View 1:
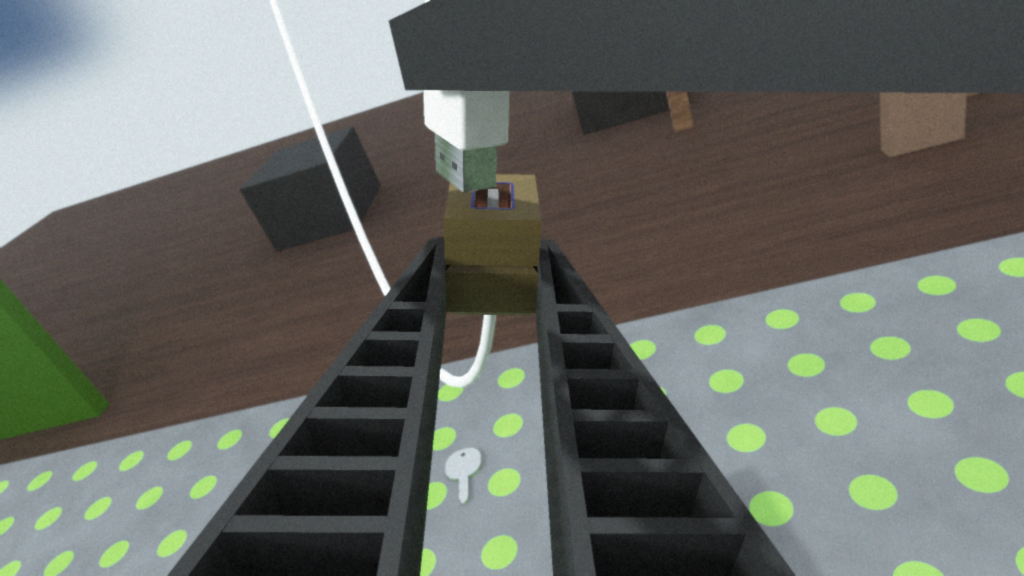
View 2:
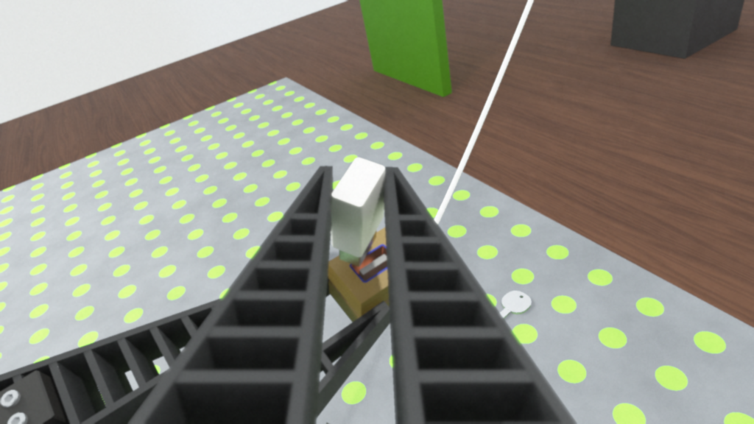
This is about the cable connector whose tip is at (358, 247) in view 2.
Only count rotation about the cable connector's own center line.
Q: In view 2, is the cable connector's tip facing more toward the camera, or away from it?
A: Away
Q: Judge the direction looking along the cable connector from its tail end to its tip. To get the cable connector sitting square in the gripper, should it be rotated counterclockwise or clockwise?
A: Counterclockwise
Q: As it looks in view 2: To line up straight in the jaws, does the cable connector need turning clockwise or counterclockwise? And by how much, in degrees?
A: Counterclockwise, 25 degrees
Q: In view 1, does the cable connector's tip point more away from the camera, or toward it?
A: Away
